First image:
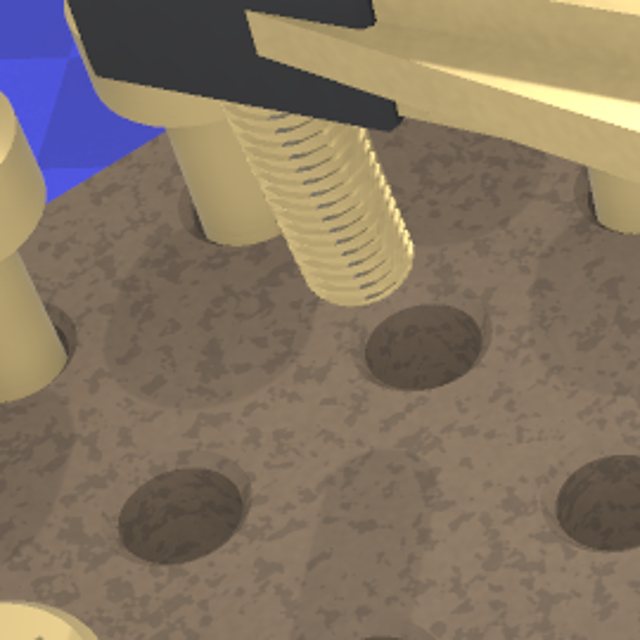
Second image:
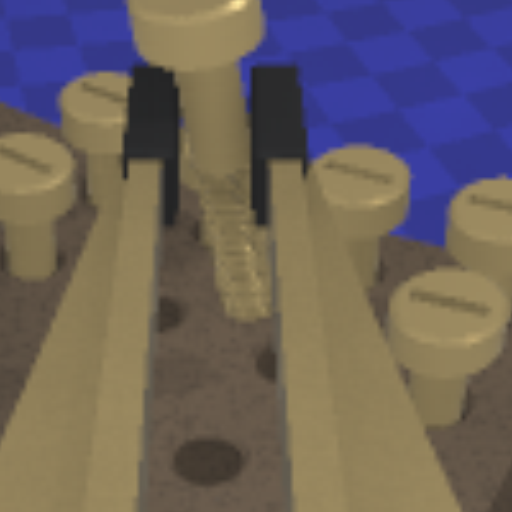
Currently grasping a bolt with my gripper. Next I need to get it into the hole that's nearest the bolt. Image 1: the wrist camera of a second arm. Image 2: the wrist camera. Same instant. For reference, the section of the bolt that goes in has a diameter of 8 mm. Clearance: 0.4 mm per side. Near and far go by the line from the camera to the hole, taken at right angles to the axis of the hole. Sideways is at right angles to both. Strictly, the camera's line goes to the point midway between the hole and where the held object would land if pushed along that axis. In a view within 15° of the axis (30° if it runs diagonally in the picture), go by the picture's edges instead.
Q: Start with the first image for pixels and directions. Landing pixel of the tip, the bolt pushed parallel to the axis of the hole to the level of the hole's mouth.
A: (399, 388)
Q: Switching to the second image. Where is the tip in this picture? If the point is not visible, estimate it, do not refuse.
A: (251, 302)
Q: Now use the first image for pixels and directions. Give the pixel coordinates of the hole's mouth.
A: (421, 338)
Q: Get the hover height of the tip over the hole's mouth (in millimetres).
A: 13 mm
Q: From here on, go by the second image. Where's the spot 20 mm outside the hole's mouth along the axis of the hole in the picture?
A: (291, 266)
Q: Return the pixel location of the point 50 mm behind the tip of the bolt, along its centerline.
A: (197, 19)
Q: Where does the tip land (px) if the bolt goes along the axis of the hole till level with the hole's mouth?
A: (250, 360)
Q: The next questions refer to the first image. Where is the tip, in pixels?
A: (359, 263)
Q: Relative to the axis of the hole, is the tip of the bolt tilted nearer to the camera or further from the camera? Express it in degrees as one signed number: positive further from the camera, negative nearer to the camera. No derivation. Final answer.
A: 7
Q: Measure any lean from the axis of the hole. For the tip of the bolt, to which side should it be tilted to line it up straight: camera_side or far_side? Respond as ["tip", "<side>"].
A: ["tip", "camera_side"]
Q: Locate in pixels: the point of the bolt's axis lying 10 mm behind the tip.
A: (319, 171)
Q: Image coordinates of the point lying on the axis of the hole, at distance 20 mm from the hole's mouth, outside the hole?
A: (362, 139)
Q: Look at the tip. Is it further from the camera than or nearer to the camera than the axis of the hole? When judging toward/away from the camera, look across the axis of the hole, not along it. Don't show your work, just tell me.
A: Nearer
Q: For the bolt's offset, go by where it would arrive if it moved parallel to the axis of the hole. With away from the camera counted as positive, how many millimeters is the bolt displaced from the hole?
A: -4 mm
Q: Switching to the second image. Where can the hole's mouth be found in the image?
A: (287, 358)
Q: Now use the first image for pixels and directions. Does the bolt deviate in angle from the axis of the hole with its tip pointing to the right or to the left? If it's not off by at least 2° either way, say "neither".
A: Right
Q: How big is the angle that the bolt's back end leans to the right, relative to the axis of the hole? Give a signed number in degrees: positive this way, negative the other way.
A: -4
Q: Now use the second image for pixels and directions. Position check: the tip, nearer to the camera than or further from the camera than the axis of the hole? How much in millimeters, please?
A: Nearer, 1 mm
